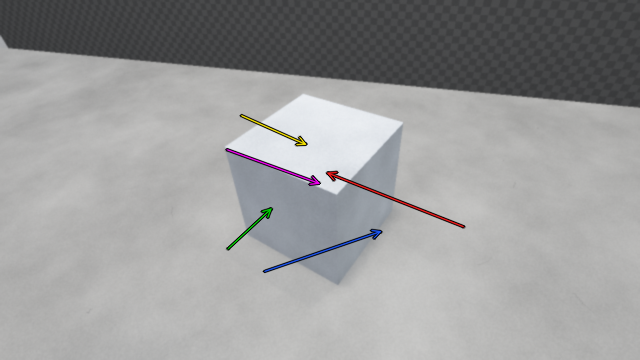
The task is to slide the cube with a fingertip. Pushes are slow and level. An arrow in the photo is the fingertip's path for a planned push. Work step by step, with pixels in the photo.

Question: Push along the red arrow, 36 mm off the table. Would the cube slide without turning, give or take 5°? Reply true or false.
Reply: Center of mass: (319, 183)
Path: (463, 226) to (327, 173)
The line of the push goes through the center of mass.
That leaves almost no lever to turn it.
Answer: true
